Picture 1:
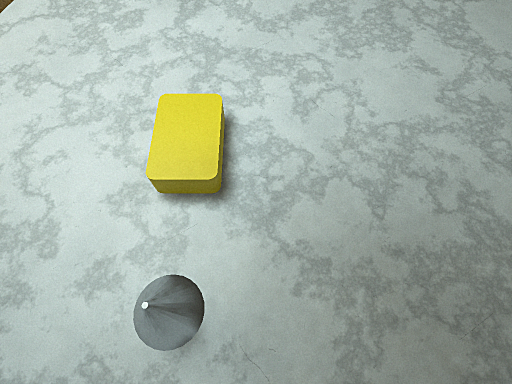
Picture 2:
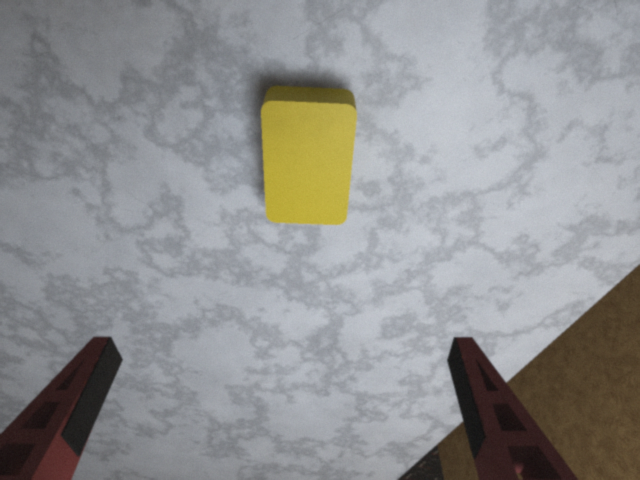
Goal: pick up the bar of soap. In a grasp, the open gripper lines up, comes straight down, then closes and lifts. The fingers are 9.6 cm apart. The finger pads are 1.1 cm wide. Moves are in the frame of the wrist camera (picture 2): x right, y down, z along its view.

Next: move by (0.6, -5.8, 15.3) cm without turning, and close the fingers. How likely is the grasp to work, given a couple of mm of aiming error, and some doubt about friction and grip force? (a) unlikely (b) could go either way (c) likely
c

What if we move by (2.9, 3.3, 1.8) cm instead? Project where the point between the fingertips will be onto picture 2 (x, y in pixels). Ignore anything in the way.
(374, 435)

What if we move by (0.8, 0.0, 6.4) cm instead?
(313, 310)
